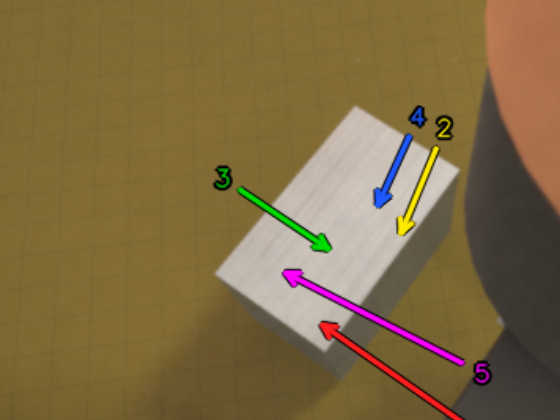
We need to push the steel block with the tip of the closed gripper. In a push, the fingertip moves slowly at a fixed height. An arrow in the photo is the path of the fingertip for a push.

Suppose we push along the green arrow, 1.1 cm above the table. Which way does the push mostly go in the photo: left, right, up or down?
right

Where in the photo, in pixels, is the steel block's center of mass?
[348, 249]

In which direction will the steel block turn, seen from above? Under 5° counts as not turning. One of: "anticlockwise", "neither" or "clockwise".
neither
